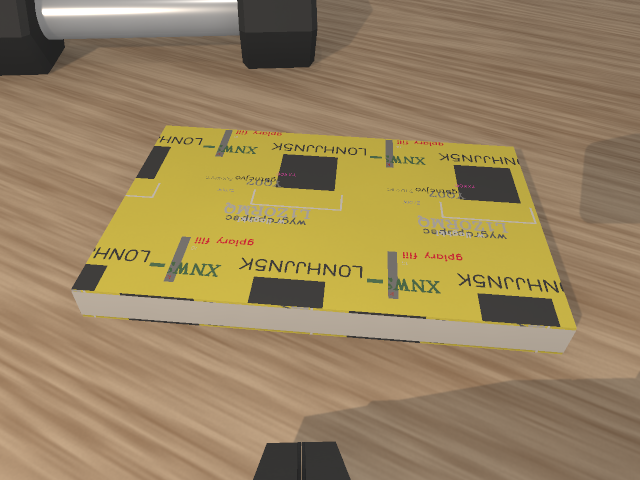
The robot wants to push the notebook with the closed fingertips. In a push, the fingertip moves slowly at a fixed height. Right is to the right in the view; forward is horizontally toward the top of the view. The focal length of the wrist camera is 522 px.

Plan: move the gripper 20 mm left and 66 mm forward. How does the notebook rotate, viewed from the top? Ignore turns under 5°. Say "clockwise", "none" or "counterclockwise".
clockwise
